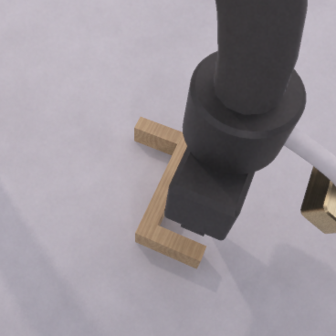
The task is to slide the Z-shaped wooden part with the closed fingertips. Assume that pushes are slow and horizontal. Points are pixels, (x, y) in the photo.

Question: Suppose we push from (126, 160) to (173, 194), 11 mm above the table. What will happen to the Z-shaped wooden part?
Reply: It slides along with almost no turn.

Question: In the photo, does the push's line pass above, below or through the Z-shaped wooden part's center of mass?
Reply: Through it

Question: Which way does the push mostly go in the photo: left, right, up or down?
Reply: right
